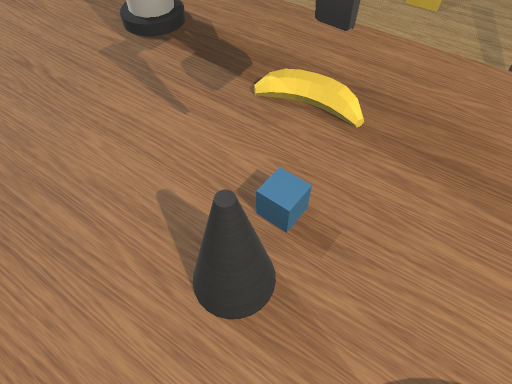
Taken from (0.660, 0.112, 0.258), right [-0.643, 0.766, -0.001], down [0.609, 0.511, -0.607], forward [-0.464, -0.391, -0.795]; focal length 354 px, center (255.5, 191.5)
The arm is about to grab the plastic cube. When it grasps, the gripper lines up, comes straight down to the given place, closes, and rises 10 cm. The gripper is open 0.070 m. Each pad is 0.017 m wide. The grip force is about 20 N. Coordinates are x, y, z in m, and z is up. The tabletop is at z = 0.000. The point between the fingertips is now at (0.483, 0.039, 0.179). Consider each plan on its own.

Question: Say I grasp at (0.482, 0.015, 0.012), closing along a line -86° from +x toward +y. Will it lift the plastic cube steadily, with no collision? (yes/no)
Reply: no

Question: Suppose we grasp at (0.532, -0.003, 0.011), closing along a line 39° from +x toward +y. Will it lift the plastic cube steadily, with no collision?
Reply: No.

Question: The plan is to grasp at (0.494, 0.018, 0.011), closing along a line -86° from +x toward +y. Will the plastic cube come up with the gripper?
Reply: Yes.

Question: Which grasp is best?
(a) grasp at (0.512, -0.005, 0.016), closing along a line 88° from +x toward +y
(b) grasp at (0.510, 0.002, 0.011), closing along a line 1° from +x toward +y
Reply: (b)
